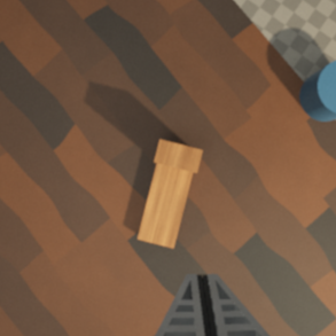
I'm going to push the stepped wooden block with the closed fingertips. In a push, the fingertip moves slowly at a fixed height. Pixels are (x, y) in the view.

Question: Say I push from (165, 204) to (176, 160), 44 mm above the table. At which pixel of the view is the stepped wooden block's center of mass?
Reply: (171, 180)

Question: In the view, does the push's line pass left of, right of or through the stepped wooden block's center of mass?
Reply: Through it

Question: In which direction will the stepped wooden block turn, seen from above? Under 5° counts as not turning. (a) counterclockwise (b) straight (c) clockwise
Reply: b
